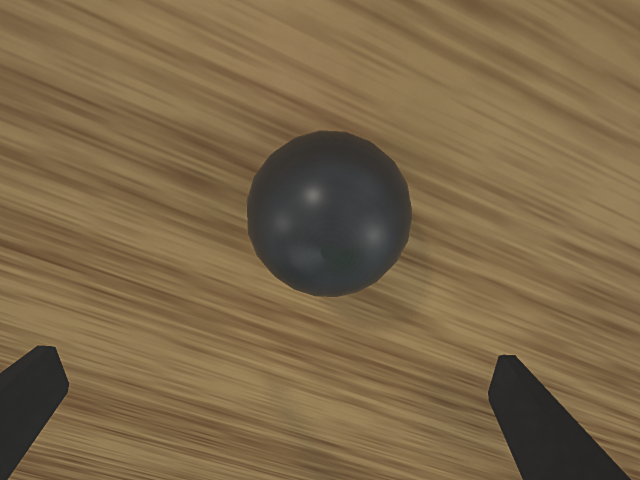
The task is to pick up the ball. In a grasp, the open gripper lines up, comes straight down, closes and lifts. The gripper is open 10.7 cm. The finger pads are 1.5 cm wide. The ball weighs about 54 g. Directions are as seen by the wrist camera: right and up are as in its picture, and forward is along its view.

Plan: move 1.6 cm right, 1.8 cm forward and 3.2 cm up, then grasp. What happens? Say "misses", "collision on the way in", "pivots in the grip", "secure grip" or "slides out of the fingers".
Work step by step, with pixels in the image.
Open fingertips: (157, 236) and (519, 243)
Their height above the table: 4.8 cm
Way in: clear.
The fingers overlap it by 0.8 cm from their tips.
They meet a corner or a slope.
That's too steep for friction to hold.
Answer: slides out of the fingers

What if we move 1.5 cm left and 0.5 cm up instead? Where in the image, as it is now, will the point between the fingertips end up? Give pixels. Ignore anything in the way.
(215, 348)

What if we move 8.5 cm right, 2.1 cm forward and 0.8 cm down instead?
(563, 372)
